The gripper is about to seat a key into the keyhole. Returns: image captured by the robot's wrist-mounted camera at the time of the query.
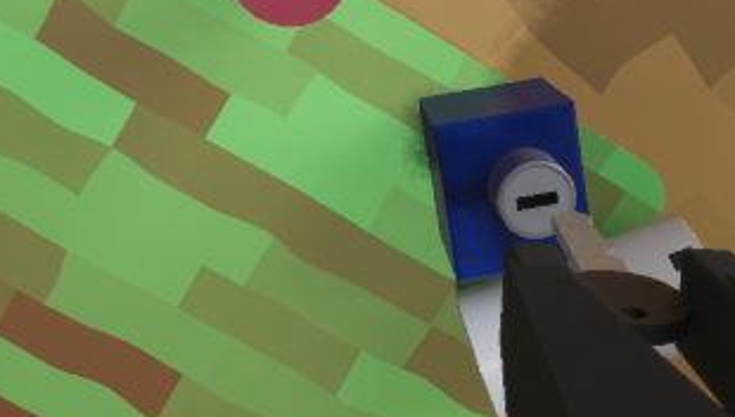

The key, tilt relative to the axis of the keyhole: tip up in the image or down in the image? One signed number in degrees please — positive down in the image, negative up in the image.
-1

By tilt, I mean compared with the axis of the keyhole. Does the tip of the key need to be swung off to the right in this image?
No.

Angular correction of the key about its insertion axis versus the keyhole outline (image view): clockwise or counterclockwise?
counterclockwise

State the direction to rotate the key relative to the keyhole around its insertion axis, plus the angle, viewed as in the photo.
counterclockwise, 12°

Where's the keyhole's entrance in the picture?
[537, 200]

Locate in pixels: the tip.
[569, 216]

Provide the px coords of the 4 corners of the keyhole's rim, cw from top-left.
[515, 197], [557, 190], [558, 203], [517, 211]

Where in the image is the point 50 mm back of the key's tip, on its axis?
[636, 329]

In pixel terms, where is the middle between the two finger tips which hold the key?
[616, 296]

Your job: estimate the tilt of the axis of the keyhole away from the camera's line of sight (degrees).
22°

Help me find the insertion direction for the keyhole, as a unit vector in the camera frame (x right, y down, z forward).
[-0.07, -0.15, 0.99]

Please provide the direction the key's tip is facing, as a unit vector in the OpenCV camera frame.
[-0.01, -0.17, 0.98]

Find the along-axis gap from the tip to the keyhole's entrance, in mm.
11.0 mm

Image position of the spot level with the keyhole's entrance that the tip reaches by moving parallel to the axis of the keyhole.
[556, 200]
